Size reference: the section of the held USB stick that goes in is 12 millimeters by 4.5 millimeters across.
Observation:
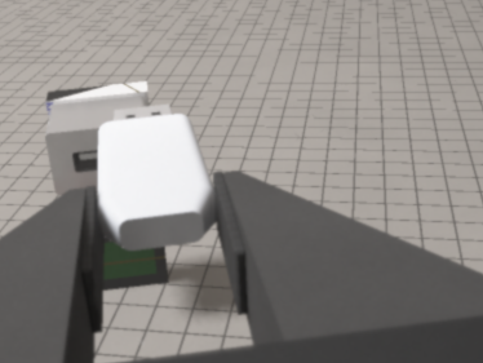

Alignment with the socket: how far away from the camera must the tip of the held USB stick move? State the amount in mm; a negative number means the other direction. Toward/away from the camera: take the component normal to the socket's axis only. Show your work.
Tip at (143, 116), socket at (100, 159)
Gap along the axis ≈ 9.0 mm
Pushed straight in, it lands at (141, 101)
Its miss has a component of 57.5 px toward the camera
Scale that way ≈ 4.03 px/mm
Offset = 57.5 / 4.03 = 14.3 mm
Final answer: 14.3
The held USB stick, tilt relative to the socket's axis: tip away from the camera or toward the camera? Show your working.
Tip at (143, 116)
50 mm back along its center line: (159, 221)
If it were straight, that would be at (154, 236)
The difference has a component of 14.7 px toward the camera
At about 5.59 px/mm, that's 14.7 / 5.59 = 2.6 mm
Its tail end leans asin(2.6 / 50) = 3° that way, so its tip points away from the camera
Final answer: Away
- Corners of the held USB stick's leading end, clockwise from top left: (113, 109), (169, 103), (171, 123), (116, 129)
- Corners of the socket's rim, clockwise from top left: (71, 152), (126, 146), (129, 167), (75, 172)
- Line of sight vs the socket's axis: 25°
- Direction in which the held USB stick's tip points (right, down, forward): [-0.14, -0.43, 0.89]
